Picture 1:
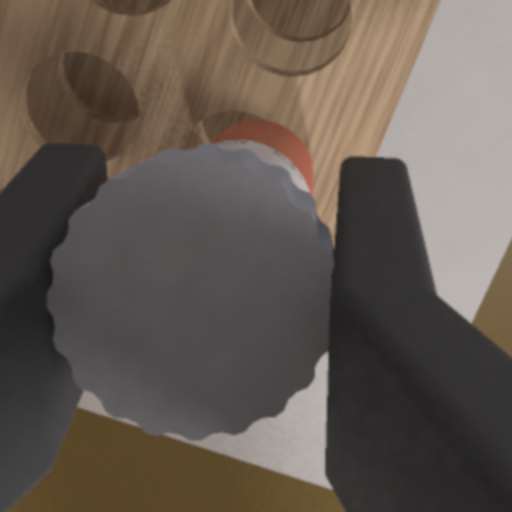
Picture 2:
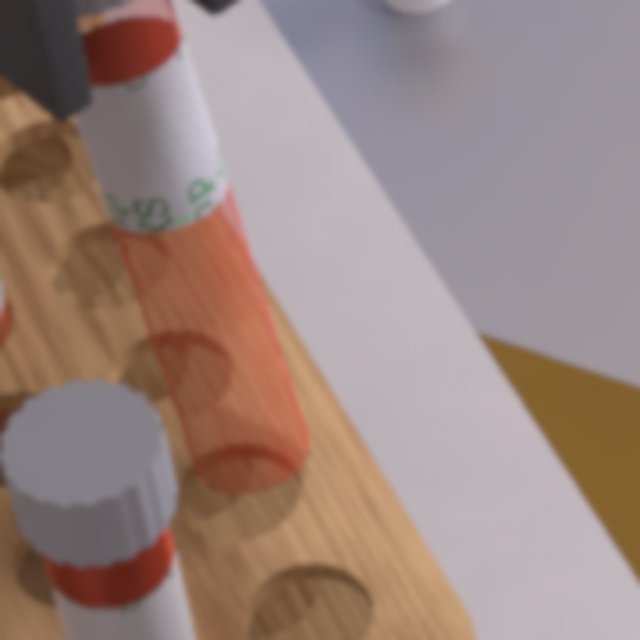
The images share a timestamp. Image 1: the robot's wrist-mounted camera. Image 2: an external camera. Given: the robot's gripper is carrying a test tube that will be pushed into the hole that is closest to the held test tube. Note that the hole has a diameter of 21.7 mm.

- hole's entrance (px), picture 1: (236, 167)
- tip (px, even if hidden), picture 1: (258, 174)
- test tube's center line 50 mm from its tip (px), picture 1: (241, 208)
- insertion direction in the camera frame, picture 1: [-0.01, -0.39, 0.92]
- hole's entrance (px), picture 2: (238, 491)
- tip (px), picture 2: (254, 460)
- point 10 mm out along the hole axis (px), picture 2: (231, 454)
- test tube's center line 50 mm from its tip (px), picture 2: (177, 224)
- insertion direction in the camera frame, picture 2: [0.05, 0.60, 0.80]
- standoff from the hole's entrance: 4 mm
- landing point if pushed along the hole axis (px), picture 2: (257, 475)
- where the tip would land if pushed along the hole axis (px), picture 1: (260, 166)

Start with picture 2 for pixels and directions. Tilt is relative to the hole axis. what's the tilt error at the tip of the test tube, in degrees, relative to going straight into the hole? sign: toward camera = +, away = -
+13°

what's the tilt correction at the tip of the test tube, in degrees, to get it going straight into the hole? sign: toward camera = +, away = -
-13°

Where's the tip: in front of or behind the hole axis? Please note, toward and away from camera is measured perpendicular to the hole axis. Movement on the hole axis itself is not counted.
behind

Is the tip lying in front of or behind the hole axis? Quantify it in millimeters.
behind, 3 mm

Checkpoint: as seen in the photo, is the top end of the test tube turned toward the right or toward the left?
left

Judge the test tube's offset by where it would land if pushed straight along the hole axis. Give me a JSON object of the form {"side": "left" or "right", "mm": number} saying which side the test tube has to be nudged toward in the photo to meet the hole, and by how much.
{"side": "left", "mm": 4}
